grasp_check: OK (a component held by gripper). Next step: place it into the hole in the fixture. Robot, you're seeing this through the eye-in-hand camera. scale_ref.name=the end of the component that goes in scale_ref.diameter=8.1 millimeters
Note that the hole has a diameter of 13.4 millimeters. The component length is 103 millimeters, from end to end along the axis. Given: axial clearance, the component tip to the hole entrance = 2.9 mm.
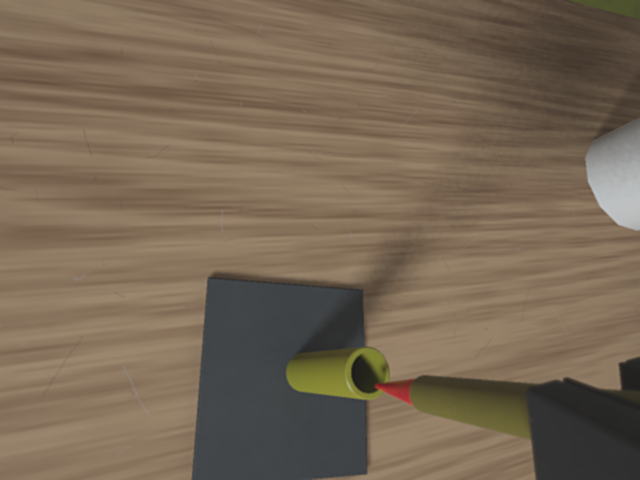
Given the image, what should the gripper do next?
Swing the component's back end 9 deg away from the viewer, pivoting on its leading end. Shift the component 4 mm toward the top of the picture. Then slide it straight in.
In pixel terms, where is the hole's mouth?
(368, 372)
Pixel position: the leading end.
(377, 385)
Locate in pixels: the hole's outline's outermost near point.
(350, 372)
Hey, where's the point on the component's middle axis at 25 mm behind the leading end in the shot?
(410, 391)
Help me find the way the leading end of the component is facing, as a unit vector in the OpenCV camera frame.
[-0.24, 0.25, 0.94]
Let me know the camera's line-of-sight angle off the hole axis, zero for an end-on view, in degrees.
29
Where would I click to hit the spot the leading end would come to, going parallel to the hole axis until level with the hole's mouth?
(373, 385)
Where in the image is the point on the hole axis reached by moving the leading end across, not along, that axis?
(372, 372)
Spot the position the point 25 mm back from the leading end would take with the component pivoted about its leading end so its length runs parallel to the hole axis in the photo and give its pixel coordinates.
(422, 388)
